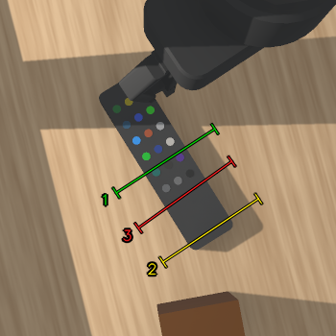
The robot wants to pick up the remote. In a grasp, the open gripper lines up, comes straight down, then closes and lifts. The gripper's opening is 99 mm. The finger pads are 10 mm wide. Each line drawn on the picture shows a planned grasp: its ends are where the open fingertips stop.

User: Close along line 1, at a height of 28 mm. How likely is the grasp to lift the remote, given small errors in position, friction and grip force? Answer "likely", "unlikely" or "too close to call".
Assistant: unlikely
